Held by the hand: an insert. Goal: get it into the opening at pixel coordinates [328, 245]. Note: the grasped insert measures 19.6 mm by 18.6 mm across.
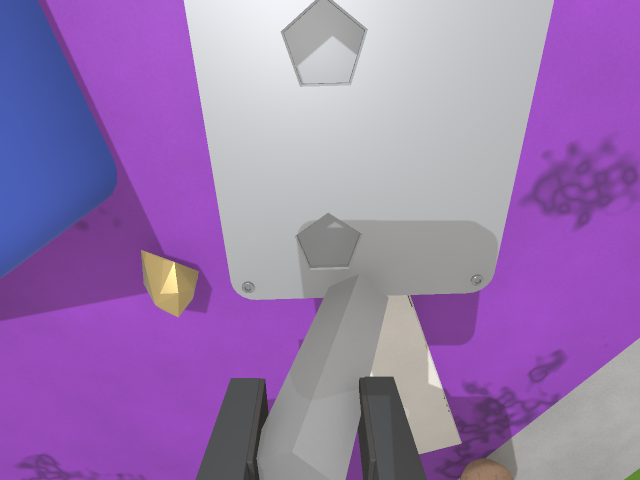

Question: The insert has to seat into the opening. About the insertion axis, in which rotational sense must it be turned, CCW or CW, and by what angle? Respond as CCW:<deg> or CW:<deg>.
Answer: CCW:2
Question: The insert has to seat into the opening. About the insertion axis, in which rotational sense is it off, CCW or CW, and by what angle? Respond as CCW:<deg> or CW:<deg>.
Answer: CW:2
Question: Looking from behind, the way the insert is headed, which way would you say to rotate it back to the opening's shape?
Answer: Counterclockwise.
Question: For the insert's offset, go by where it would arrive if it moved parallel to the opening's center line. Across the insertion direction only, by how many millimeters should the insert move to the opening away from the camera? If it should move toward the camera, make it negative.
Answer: -19.0 mm
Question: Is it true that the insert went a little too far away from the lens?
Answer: Yes
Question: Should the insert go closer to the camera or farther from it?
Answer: Closer
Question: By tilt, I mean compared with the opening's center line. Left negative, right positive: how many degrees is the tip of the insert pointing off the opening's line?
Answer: 18°
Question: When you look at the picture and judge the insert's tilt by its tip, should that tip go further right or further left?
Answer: The tip should go further left.
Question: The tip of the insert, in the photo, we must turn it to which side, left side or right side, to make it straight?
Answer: left
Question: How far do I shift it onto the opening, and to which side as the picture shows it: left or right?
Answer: 7.1 mm to the left
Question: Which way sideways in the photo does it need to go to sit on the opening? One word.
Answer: left
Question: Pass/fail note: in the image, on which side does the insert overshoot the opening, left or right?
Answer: Right
